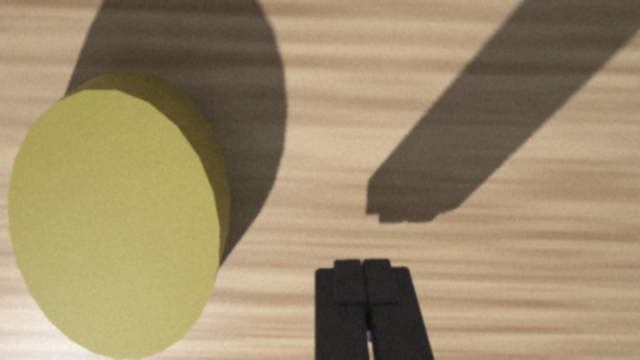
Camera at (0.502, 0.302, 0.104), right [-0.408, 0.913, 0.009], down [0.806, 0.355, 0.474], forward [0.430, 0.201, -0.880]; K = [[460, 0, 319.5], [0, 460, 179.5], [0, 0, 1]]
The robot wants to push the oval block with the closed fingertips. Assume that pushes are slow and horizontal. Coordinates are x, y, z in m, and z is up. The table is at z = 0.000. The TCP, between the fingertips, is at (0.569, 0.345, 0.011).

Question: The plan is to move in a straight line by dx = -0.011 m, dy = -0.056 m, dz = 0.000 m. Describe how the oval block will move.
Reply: It slides, and turns counterclockwise by about 35° (seen from above).

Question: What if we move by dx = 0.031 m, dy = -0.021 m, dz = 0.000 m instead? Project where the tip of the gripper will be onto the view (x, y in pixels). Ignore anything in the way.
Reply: (243, 335)

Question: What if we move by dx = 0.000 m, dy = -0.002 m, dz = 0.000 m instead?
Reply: (352, 275)

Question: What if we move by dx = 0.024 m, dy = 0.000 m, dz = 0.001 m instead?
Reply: (322, 343)
